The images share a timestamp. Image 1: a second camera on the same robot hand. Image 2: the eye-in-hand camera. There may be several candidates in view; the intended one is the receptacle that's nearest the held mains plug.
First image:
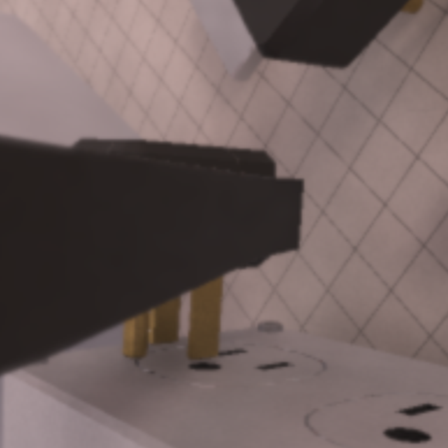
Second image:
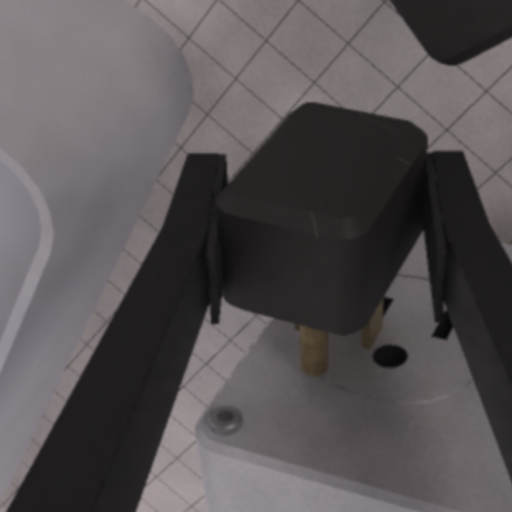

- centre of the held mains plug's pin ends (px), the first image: (160, 353)
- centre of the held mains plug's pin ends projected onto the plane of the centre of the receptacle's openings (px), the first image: (160, 356)
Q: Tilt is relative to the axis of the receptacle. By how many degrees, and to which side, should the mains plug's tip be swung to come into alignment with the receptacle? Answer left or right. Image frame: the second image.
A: 3 degrees, right
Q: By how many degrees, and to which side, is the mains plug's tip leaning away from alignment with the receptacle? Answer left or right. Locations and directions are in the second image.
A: 3 degrees, left
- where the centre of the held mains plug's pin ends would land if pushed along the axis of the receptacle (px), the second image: (328, 350)
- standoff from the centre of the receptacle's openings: 1 mm
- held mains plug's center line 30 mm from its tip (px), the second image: (326, 205)
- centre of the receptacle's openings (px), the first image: (230, 362)
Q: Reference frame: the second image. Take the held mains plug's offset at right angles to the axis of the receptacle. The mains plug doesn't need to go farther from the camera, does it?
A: Yes, it does.
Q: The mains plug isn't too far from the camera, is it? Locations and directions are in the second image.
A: No, it isn't.
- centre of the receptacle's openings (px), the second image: (402, 335)
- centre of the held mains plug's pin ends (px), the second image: (327, 348)
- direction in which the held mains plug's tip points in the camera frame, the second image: [0.01, 0.84, 0.54]
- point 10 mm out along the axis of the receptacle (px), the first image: (231, 308)
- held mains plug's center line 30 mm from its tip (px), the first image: (170, 195)
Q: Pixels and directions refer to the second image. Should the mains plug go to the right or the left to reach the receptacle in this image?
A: The right
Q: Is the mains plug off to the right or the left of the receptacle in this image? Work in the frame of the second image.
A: The left
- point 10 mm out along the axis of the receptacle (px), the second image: (400, 290)
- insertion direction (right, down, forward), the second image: [0.06, 0.83, 0.55]
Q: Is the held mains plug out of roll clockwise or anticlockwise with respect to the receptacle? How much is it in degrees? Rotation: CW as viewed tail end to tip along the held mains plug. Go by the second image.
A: anticlockwise, 1 degree
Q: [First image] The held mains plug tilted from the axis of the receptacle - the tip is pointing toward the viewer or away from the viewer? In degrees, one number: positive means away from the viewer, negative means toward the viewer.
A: +1
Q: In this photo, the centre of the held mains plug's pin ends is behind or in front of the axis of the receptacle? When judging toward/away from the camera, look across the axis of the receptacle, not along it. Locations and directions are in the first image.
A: behind
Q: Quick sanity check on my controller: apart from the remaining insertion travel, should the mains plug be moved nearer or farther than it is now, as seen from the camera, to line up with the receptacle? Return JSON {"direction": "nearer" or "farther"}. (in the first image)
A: {"direction": "nearer"}
